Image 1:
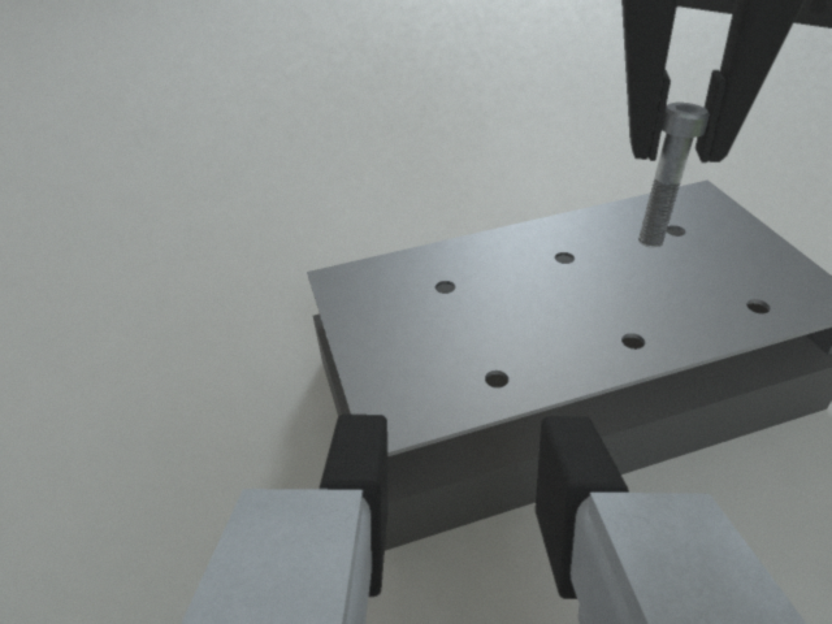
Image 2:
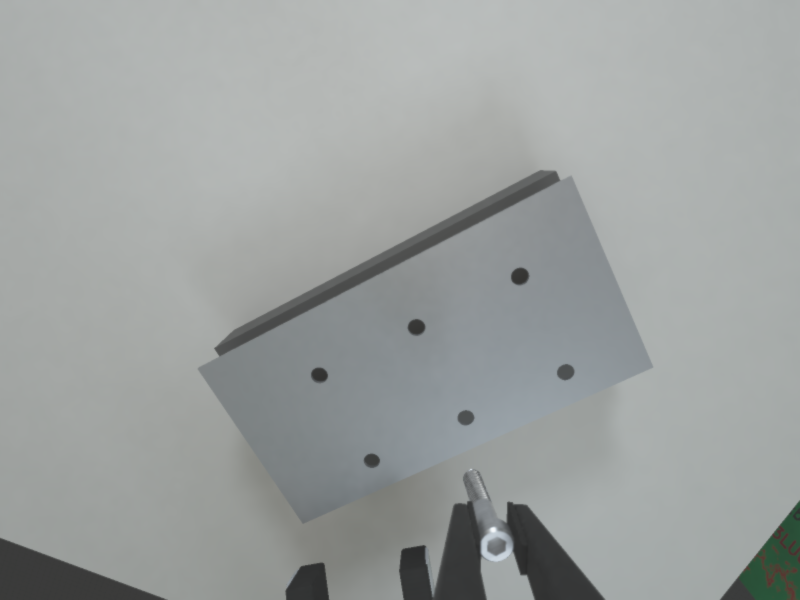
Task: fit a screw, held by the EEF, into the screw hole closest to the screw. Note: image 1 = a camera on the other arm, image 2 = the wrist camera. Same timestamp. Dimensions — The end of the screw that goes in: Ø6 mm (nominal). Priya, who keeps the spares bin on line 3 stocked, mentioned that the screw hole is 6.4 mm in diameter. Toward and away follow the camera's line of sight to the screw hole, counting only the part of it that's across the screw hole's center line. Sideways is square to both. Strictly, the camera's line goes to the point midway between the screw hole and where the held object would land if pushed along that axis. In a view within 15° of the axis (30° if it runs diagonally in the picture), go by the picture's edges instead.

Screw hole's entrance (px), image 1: [633, 341]
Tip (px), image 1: [650, 242]
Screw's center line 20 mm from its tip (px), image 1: [672, 163]
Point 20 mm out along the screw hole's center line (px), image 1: [646, 285]
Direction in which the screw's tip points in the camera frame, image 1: [-0.03, 0.81, 0.59]
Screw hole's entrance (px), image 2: [465, 417]
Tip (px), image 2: [472, 477]
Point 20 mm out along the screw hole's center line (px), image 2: [472, 447]
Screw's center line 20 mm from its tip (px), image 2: [485, 516]
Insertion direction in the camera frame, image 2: [0.02, -0.26, 0.97]
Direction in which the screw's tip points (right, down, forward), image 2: [-0.04, -0.15, 0.99]
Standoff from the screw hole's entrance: 34.3 mm
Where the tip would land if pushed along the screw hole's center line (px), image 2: [460, 421]
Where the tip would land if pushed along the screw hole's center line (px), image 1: [626, 344]
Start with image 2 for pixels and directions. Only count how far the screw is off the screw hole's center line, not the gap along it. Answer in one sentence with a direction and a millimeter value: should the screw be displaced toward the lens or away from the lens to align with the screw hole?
It should be displaced 1.0 mm toward the lens.
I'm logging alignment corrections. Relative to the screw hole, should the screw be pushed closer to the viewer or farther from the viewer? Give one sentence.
It should be pushed closer to the viewer.
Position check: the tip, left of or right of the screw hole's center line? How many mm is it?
2.1 mm left
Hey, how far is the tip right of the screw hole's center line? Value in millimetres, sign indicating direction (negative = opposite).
-2.1
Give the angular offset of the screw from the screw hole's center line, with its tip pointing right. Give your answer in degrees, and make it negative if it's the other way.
-5
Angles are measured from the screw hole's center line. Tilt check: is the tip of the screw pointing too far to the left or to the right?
left
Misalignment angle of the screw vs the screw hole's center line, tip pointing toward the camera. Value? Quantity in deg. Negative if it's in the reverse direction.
-5
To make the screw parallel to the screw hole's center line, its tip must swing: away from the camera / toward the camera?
Toward
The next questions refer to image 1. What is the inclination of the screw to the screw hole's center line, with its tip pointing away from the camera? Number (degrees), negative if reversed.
-7
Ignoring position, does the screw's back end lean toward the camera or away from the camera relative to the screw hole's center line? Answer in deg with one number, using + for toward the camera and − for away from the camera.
-7
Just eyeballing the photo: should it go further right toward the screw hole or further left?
It should go further right.
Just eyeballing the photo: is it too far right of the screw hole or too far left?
It's too far left.
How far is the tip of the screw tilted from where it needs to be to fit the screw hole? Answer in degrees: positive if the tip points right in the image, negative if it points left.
-2°
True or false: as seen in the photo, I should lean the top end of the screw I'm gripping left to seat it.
True
